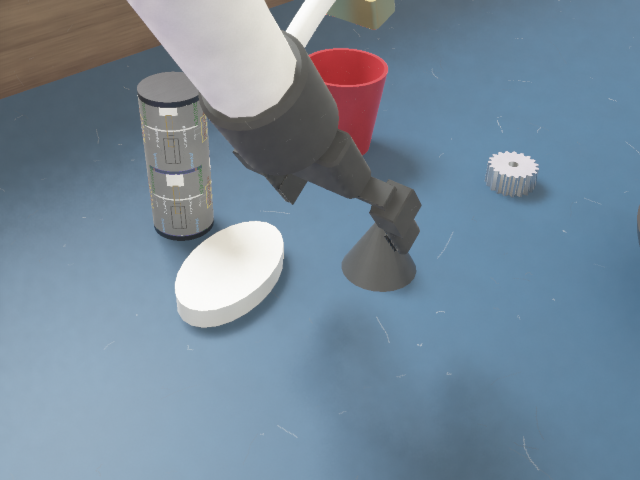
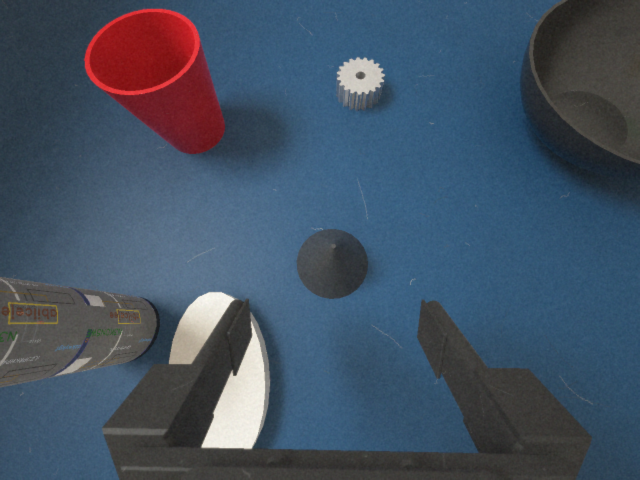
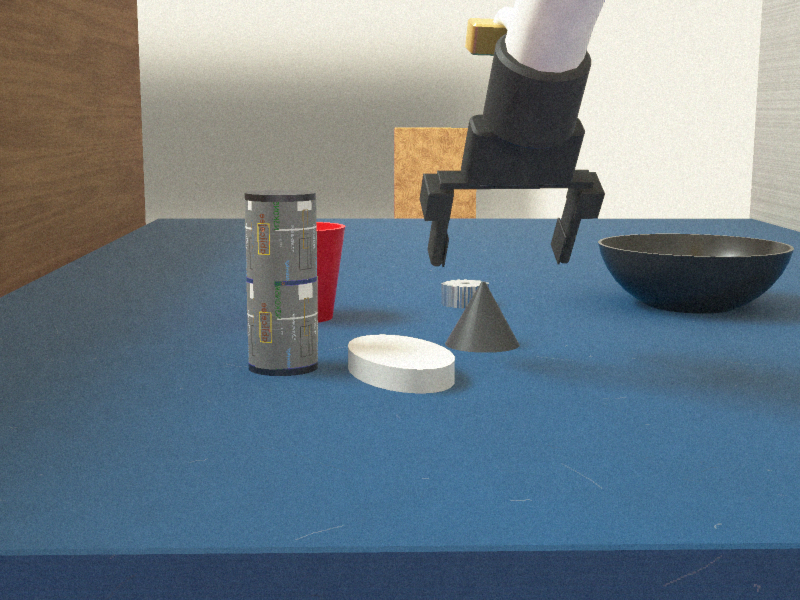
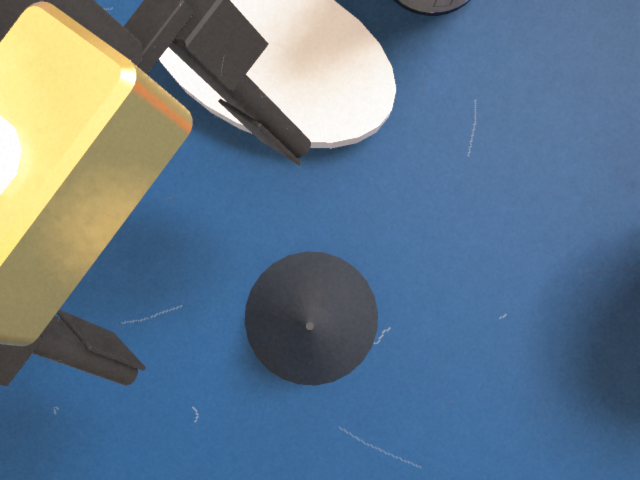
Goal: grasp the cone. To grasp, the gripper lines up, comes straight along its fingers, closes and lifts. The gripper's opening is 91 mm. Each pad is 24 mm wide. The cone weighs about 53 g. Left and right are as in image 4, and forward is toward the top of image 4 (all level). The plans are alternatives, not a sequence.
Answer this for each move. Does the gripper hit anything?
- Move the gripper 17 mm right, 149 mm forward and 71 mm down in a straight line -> Yes.
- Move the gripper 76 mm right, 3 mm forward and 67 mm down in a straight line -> Yes.
